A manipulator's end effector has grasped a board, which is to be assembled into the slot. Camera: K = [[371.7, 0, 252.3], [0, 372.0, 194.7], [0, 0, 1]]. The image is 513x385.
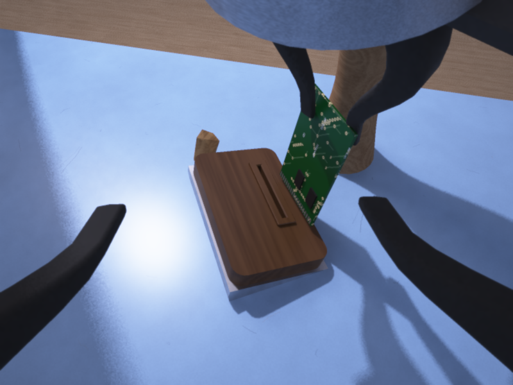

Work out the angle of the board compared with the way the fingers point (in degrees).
28

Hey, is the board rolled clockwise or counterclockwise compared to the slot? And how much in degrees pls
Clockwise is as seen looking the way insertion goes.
3 deg counterclockwise

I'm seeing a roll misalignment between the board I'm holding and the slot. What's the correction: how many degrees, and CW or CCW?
3° CW

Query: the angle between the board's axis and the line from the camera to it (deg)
45

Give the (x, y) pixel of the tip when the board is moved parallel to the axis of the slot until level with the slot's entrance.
[294, 200]

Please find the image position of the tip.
[295, 199]

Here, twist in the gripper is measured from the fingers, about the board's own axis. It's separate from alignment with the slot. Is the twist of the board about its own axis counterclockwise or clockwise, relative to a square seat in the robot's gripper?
Clockwise

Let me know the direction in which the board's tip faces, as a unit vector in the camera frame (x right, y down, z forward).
[-0.18, 0.66, 0.73]

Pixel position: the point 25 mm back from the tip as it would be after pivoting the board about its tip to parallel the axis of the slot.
[307, 168]

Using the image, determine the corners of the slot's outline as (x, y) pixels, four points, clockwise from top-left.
[257, 165], [261, 164], [286, 216], [282, 217]

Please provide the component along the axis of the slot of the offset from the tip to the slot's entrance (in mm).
1.1
